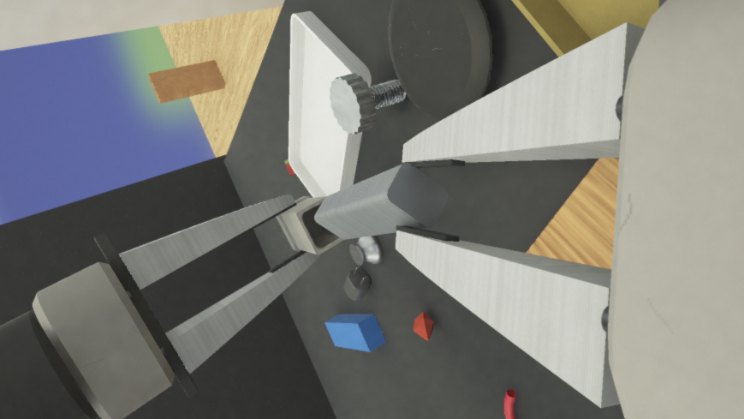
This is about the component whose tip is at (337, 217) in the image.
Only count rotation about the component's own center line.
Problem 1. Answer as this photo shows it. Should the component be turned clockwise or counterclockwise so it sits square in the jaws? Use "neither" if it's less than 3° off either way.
counterclockwise
